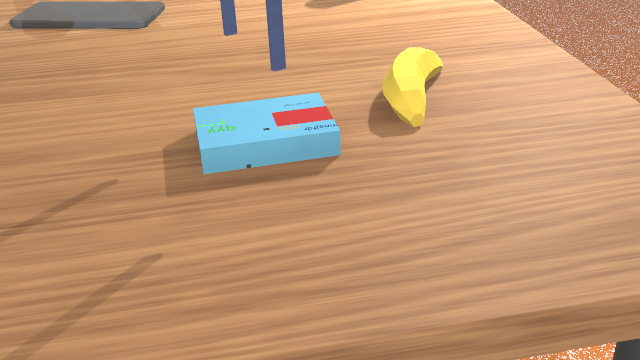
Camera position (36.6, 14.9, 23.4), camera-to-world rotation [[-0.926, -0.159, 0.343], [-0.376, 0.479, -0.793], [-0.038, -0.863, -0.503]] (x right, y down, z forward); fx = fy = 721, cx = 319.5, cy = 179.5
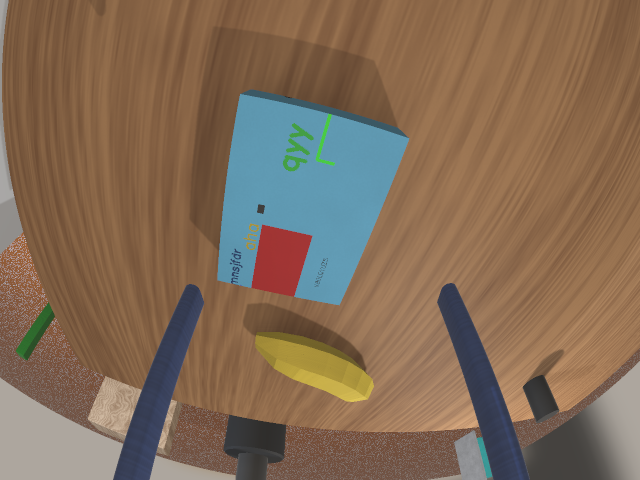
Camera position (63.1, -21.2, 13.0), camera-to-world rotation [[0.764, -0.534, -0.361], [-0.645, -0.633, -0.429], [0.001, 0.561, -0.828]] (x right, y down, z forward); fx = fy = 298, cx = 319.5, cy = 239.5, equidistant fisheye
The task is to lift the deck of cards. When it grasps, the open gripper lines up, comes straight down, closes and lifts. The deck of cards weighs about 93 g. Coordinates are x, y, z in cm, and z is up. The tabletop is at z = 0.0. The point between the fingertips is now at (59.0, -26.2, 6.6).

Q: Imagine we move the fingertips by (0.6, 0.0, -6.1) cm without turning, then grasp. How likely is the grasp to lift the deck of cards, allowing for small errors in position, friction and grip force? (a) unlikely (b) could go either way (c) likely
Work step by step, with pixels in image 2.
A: Open fingertips: (250, 198) and (408, 197)
Their height above the table: 0.4 cm
Way in: a finger hits the deck of cards at (238, 203).
Answer: a

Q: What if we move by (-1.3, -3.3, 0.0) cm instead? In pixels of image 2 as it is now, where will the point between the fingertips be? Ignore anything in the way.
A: (349, 357)

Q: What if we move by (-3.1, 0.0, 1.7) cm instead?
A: (247, 375)

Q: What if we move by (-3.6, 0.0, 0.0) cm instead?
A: (244, 340)

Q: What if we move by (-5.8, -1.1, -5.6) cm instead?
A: (252, 283)

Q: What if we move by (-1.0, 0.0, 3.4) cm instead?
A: (288, 410)

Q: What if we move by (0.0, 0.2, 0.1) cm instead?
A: (315, 295)

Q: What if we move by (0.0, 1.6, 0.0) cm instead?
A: (284, 266)

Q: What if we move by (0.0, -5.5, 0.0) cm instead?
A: (405, 365)
